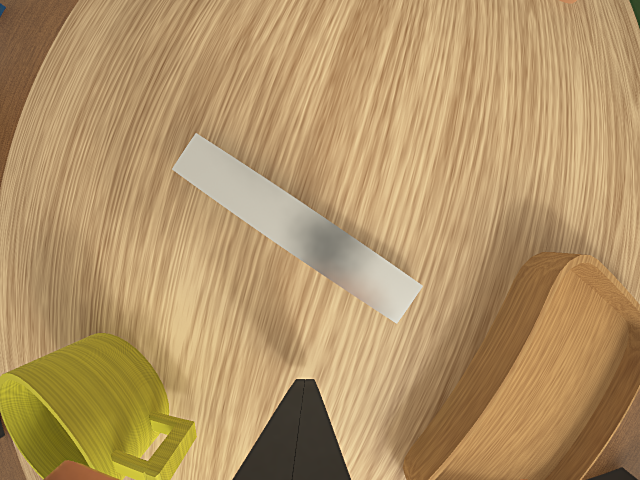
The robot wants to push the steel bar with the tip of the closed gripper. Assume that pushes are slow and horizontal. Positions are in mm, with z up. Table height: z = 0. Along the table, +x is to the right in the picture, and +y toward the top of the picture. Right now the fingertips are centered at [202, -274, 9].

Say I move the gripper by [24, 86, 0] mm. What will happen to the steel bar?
It slides, and turns counterclockwise by about 25° (seen from above).

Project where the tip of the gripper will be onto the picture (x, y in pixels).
[352, 220]

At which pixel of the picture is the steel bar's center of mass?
[293, 225]

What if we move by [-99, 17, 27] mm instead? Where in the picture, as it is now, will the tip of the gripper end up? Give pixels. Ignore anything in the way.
[113, 355]
